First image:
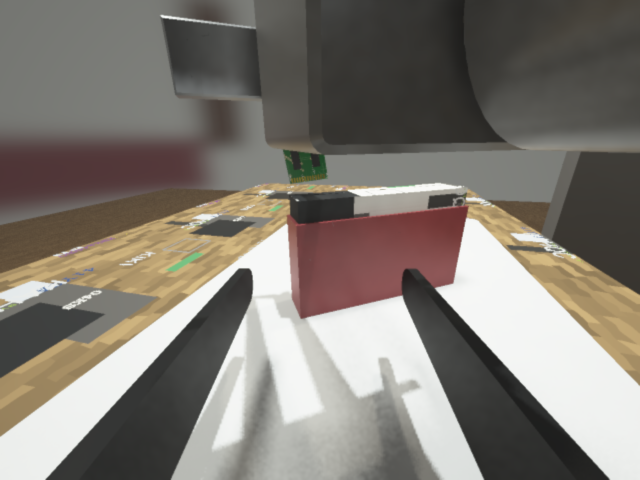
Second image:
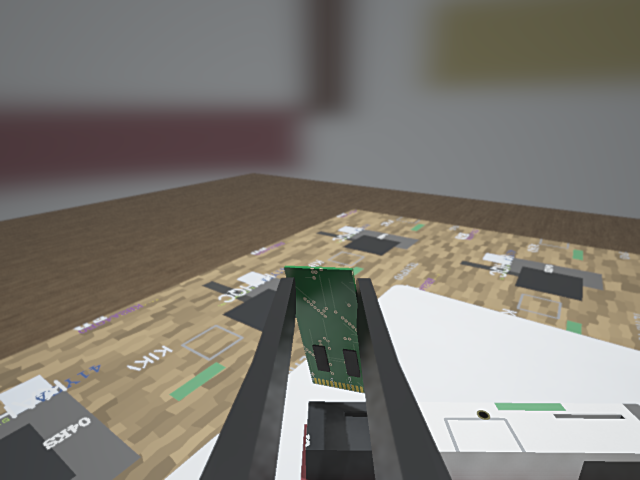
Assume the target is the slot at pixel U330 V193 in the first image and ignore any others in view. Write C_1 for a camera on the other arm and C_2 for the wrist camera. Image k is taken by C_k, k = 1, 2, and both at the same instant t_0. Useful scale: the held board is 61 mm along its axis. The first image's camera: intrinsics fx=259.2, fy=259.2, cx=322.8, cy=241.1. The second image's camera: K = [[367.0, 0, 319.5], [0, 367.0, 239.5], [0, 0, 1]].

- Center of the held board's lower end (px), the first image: (309, 181)
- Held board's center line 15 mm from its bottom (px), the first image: (305, 160)
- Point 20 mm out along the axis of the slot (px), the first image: (330, 166)
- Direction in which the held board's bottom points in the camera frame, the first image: [0.16, 0.87, 0.46]
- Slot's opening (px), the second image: (378, 414)
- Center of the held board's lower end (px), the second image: (342, 388)
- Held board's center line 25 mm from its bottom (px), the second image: (332, 342)
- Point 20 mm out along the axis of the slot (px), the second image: (380, 376)
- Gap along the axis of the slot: 9 mm
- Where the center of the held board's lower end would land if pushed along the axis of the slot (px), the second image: (342, 405)
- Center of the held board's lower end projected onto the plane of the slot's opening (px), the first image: (309, 193)
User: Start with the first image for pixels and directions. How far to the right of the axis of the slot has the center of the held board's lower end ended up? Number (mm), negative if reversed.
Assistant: -16
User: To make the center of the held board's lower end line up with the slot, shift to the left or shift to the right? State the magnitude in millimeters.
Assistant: 16 mm right
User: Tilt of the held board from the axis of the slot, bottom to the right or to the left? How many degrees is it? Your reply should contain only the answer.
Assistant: 8.8 deg right
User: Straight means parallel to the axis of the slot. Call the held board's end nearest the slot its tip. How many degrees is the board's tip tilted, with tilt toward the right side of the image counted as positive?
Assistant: 8.8°
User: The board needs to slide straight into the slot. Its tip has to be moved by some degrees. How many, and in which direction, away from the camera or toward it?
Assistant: 6.3 degrees, toward the camera.
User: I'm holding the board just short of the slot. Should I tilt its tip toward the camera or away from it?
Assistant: Toward the camera.
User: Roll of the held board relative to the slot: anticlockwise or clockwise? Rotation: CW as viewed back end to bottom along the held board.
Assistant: Clockwise
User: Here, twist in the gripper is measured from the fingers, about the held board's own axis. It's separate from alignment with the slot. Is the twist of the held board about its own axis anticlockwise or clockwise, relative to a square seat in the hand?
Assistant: Clockwise
